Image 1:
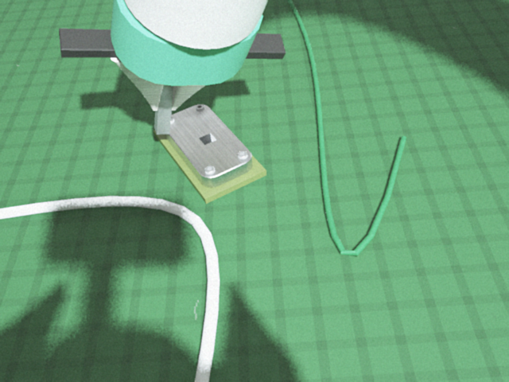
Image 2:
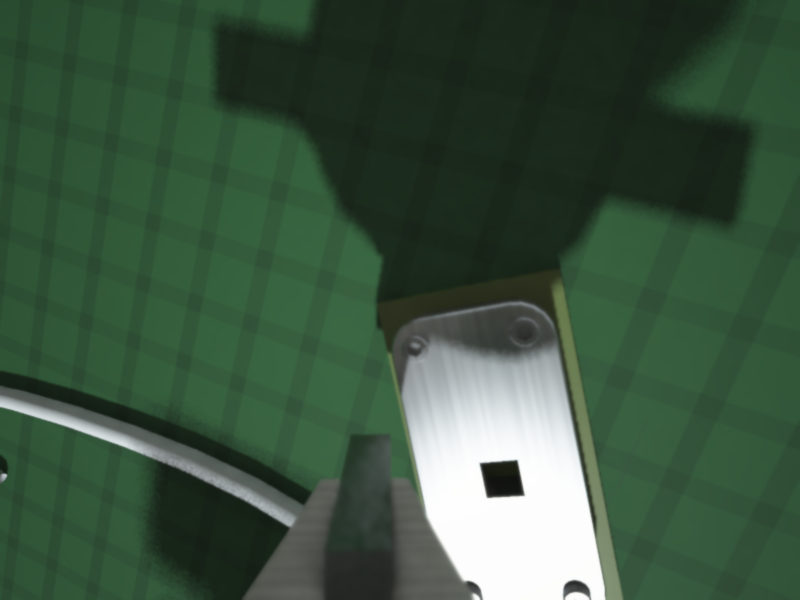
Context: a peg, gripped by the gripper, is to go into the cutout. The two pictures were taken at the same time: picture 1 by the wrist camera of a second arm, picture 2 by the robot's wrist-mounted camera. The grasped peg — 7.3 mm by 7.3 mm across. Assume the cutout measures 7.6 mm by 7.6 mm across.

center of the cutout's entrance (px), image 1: (207, 139)
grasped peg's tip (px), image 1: (162, 130)
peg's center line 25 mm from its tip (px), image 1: (164, 90)
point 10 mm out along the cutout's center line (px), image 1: (205, 125)
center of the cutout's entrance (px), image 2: (501, 479)
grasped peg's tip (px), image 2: (370, 453)
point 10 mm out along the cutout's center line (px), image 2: (501, 512)
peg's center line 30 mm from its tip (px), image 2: (358, 577)
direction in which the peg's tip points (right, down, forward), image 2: [-0.02, -0.06, 1.00]
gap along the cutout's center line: 9 mm
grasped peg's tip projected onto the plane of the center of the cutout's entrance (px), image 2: (384, 432)
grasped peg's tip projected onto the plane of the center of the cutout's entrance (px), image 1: (165, 142)
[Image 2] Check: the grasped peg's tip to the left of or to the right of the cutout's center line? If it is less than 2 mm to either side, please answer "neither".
left
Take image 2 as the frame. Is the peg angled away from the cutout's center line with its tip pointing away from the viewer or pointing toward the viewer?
away
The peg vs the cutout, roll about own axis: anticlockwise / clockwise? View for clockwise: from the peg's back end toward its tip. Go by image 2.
clockwise
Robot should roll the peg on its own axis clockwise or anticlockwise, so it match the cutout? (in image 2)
anticlockwise
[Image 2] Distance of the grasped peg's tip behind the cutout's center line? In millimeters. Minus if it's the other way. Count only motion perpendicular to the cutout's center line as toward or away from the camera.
-1
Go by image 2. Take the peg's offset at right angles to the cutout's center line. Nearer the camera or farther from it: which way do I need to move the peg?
Farther from it.
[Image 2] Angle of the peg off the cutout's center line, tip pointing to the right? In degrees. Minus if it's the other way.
-14
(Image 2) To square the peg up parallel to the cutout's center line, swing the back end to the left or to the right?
left
